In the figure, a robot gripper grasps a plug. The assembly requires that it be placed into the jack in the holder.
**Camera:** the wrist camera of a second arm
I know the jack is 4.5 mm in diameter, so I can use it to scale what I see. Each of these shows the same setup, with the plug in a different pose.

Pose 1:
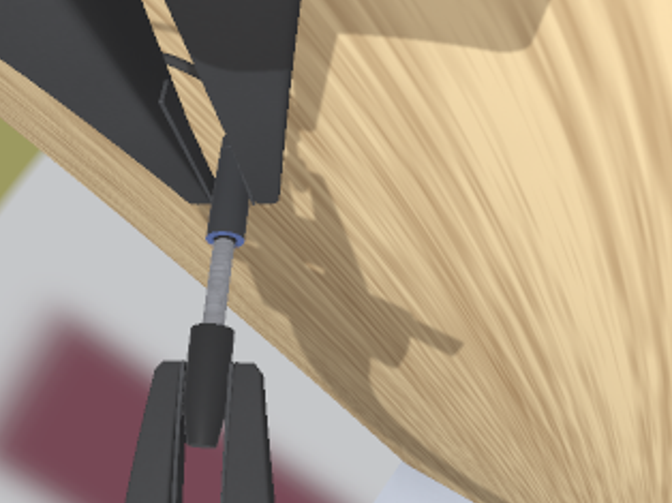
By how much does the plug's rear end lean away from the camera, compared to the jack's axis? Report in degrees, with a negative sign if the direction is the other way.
-3.0
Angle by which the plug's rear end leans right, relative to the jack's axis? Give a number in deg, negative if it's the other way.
-0.6
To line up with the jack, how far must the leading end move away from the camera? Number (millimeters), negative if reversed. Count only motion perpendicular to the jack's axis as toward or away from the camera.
-0.1
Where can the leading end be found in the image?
[224, 241]
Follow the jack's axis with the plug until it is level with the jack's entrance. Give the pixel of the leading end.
[224, 240]

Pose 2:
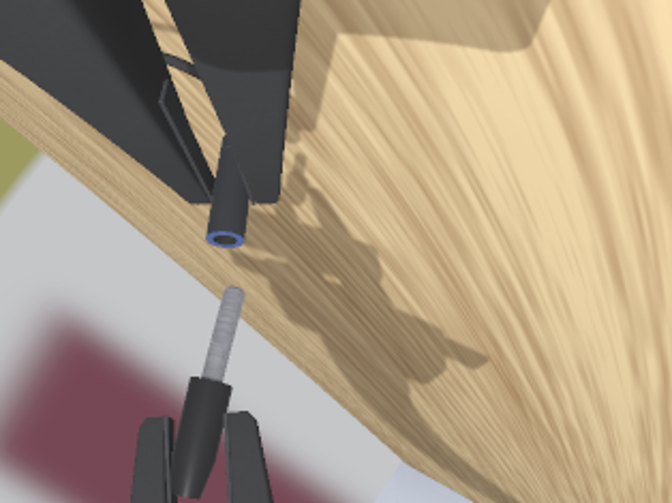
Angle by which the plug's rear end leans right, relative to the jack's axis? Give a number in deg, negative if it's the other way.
-8.8
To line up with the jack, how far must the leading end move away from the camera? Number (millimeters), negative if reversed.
-0.8
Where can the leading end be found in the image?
[235, 289]
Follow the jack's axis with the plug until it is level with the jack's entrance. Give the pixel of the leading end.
[241, 243]

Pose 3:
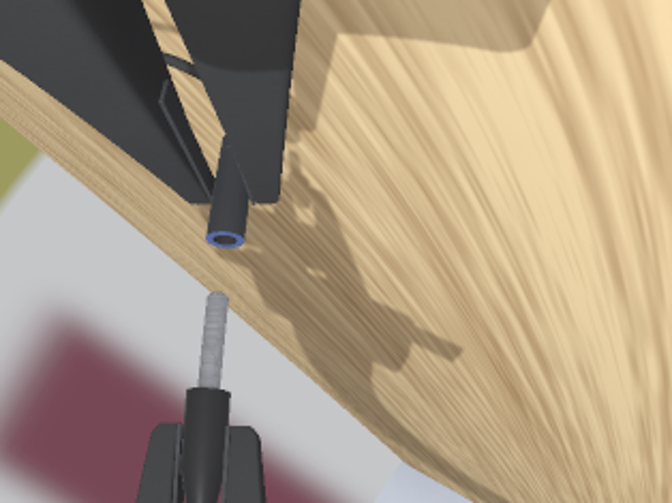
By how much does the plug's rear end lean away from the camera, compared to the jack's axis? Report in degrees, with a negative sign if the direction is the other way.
0.0
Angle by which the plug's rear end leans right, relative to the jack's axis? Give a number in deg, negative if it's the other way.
0.0
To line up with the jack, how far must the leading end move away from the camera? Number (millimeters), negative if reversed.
0.0
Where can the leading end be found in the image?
[218, 294]
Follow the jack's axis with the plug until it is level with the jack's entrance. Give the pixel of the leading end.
[225, 240]

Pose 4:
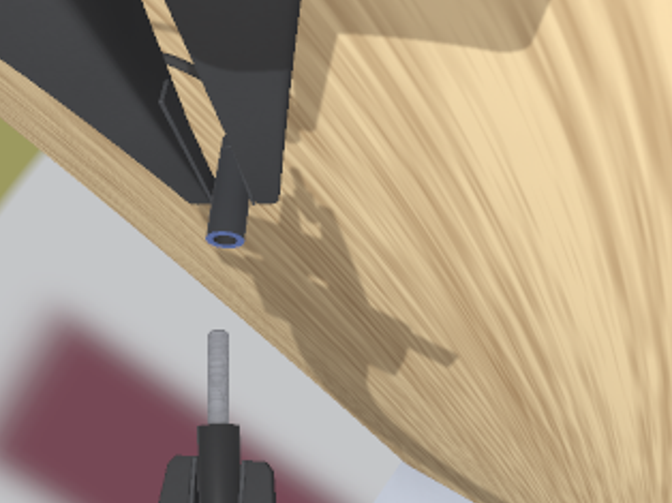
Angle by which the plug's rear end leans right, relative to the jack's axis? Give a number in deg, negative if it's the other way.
4.8
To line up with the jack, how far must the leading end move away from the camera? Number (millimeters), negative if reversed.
-5.2
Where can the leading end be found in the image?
[218, 331]
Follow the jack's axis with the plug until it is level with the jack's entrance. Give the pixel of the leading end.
[227, 251]

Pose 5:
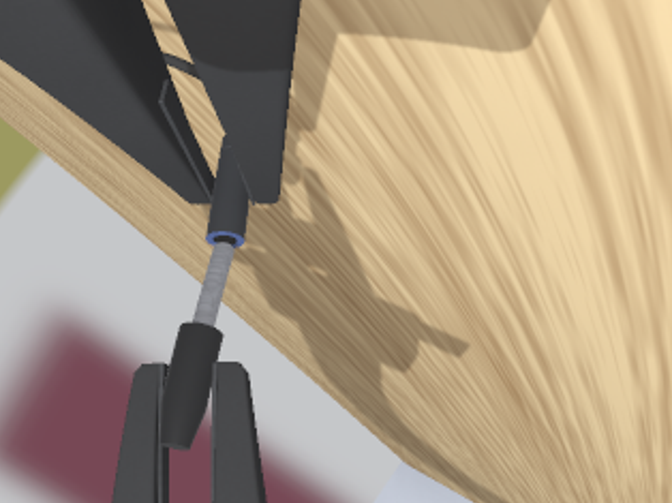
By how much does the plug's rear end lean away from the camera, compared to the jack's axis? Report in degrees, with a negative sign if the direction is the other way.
-7.2
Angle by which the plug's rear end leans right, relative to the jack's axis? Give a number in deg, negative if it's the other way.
-7.6
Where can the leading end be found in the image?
[225, 246]
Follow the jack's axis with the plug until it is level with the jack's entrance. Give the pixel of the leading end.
[225, 240]

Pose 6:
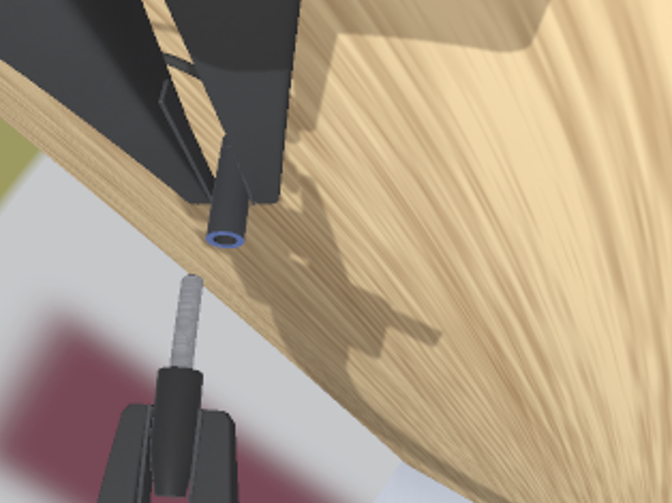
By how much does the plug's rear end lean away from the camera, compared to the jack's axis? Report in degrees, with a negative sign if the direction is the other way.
-5.5
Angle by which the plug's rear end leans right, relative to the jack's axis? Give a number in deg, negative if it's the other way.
-0.6
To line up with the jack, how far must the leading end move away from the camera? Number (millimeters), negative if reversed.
1.9
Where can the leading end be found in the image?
[193, 277]
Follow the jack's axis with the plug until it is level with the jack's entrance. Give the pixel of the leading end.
[199, 233]

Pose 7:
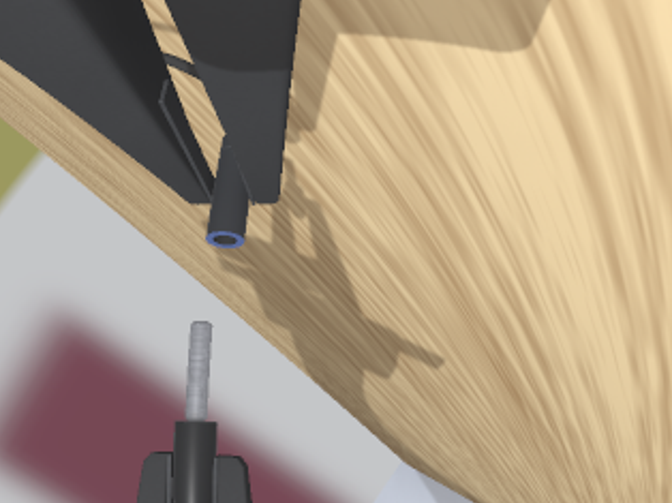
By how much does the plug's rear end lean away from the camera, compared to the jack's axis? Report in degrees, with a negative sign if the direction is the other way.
7.9
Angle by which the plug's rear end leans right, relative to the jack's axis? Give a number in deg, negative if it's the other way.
2.0
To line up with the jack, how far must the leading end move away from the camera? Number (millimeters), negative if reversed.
-0.7
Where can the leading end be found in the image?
[201, 322]
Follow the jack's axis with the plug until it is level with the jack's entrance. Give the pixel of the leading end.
[212, 240]

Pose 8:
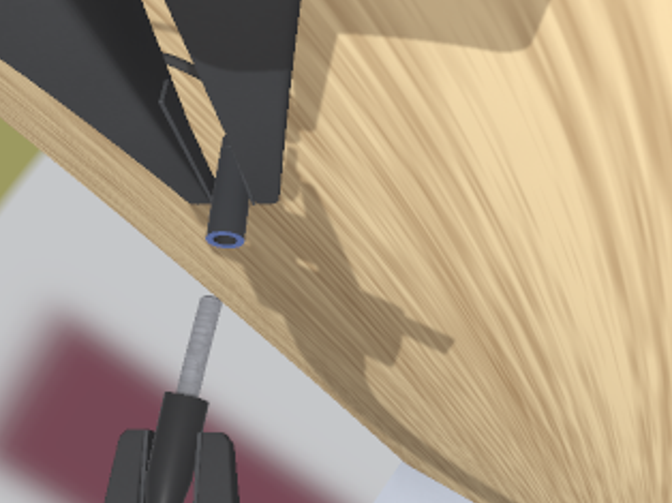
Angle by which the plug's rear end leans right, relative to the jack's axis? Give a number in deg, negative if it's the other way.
-8.4
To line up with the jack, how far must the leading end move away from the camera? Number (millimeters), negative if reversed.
3.2
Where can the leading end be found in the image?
[212, 298]
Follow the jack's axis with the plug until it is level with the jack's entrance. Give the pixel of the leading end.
[220, 232]
